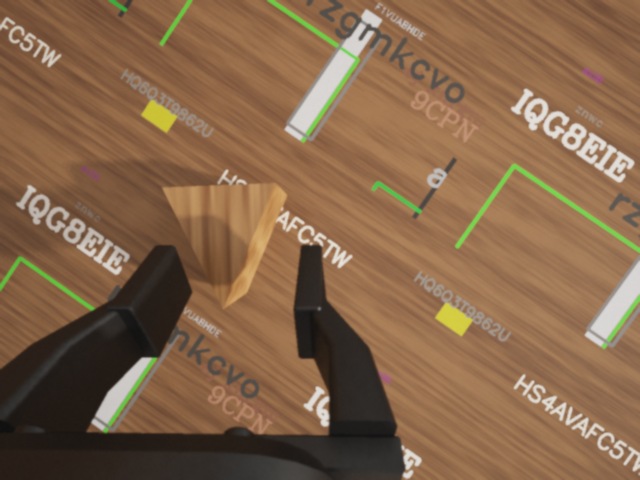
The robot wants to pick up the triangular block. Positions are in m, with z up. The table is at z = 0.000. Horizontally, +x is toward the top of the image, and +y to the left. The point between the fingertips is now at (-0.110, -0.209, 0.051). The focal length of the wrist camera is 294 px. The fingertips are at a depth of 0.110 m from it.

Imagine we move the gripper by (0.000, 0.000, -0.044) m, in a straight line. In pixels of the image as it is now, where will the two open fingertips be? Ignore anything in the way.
(225, 260) and (309, 260)

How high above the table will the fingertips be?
0.007 m

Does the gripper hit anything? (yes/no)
yes

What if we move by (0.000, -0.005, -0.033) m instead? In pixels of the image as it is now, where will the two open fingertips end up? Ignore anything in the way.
(227, 262) and (317, 262)

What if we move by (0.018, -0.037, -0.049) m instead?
(297, 226) and (379, 226)

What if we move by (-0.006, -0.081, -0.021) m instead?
(390, 278) and (492, 278)

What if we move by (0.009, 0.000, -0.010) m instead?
(197, 244) and (304, 244)
